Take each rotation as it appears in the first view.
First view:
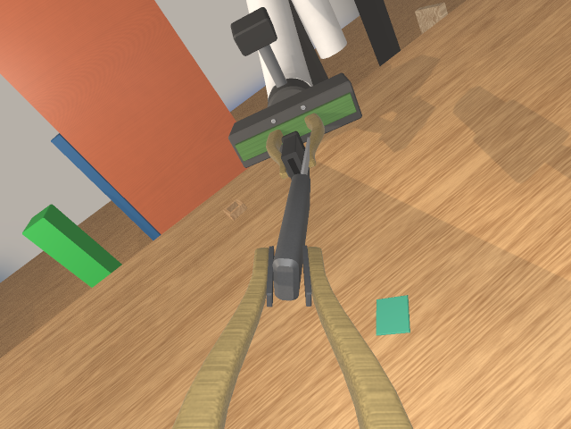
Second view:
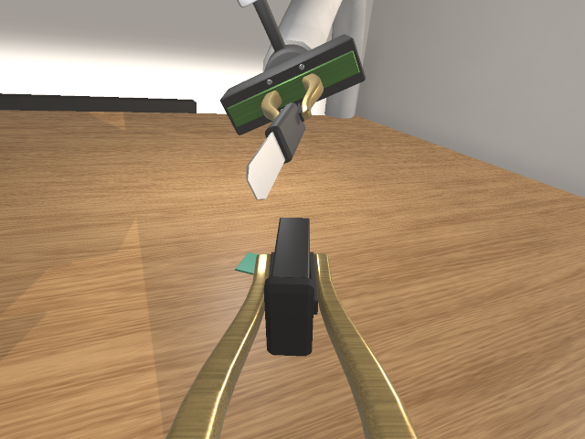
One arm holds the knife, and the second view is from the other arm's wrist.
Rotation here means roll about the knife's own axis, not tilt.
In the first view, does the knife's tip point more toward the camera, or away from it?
away
